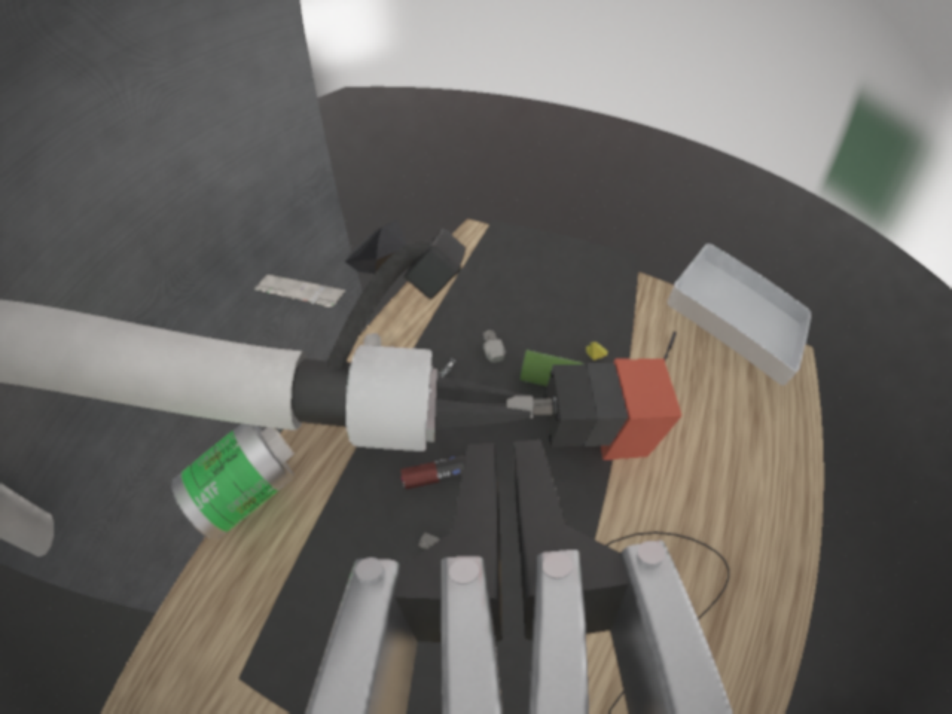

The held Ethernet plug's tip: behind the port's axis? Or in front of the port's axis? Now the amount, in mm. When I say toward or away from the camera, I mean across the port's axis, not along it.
Can't tell exactly from this view: somewhere between 14.0 mm in front and 10.0 mm behind. A closer look or another angle would help.
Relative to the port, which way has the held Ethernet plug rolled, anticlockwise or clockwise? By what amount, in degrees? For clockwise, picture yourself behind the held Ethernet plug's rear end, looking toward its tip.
Can't tell exactly from this view: probably between 2.0° clockwise and 45.0° anticlockwise. A closer look or another angle would help.
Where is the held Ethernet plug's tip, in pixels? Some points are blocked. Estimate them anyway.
(551, 406)
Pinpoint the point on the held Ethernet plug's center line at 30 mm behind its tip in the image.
(513, 407)
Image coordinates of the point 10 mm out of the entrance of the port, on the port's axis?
(542, 404)
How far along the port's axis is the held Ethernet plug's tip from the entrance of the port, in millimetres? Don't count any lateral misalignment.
2.2 mm
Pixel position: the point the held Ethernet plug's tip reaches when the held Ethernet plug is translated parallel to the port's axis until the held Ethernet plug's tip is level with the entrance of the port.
(554, 406)
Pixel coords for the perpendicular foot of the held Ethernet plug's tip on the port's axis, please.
(552, 404)
